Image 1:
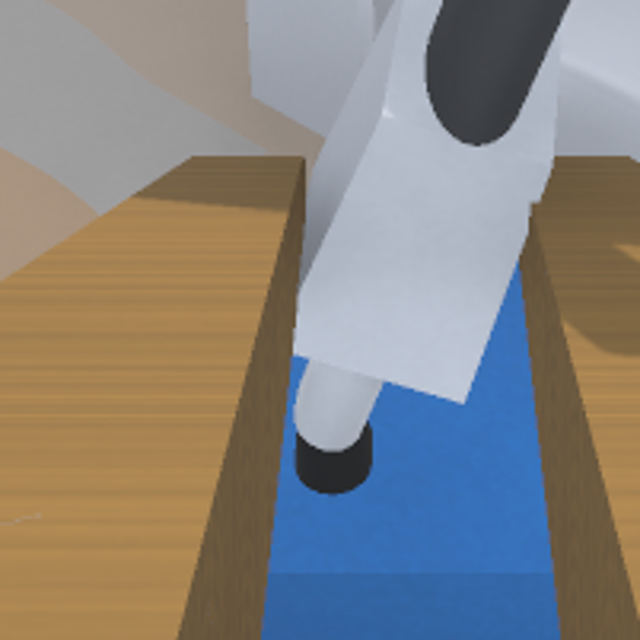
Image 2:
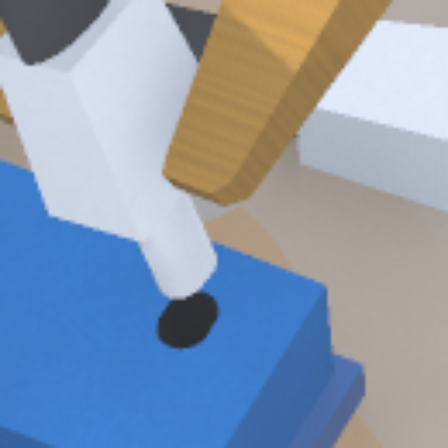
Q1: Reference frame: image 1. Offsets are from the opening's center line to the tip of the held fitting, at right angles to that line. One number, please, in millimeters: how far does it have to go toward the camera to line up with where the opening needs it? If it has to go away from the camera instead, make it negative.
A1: -1.2 mm
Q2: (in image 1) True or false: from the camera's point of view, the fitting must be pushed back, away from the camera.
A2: True
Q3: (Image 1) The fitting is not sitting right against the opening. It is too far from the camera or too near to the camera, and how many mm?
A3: Too near to the camera, by 1.2 mm.
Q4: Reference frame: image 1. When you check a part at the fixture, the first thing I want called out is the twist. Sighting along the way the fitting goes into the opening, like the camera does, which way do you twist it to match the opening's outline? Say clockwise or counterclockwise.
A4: counterclockwise
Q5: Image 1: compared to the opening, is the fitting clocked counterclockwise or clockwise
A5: clockwise
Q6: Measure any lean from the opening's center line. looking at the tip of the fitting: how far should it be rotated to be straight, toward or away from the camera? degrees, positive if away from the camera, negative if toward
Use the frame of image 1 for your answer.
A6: -2°
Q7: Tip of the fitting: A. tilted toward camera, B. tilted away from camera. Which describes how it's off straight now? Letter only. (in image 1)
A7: B
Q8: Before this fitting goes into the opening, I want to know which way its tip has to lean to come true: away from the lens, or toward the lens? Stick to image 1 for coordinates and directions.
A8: Toward the lens
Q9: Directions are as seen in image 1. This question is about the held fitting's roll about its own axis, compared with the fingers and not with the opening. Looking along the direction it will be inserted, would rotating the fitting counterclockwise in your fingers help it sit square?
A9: Yes
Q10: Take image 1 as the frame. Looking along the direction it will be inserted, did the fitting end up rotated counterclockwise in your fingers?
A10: No
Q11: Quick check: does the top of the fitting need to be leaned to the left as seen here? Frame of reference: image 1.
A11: Yes.
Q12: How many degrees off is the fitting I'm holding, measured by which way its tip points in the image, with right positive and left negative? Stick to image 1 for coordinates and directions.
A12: -16°
